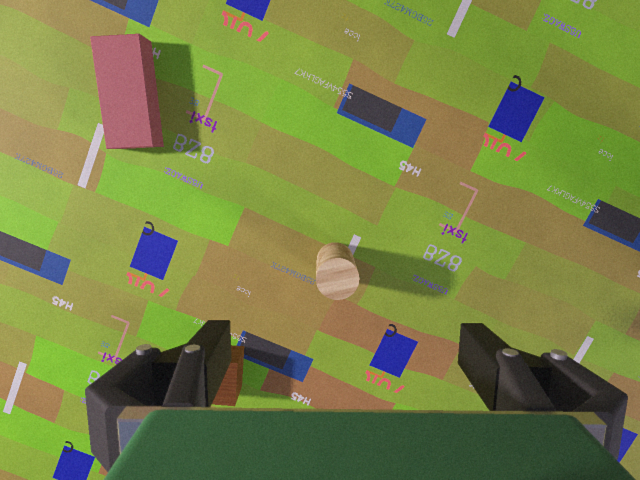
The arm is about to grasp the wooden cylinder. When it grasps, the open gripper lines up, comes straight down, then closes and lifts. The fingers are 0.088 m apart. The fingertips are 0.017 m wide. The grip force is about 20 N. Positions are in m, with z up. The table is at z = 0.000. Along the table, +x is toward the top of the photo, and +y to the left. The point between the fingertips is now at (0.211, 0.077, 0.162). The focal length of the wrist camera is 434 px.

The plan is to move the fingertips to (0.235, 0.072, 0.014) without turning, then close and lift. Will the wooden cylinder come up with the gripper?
No
